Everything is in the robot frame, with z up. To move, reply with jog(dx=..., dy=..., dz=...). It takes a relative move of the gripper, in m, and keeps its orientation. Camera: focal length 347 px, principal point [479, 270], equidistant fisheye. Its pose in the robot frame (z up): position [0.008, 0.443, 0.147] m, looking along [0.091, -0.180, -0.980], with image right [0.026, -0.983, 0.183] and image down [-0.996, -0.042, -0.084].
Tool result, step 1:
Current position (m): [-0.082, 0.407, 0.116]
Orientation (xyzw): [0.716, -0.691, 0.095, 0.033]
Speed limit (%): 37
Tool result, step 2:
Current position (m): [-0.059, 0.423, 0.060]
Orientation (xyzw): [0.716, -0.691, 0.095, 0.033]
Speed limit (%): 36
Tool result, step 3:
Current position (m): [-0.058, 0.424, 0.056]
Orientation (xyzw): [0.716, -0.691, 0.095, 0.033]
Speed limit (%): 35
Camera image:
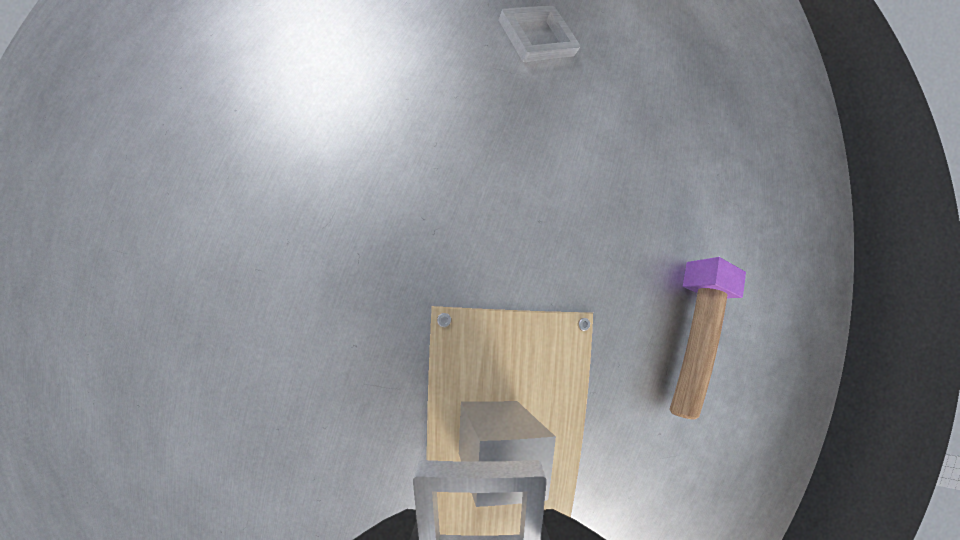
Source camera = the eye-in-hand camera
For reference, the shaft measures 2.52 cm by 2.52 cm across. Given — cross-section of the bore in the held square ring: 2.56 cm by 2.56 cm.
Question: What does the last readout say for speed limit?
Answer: 35%
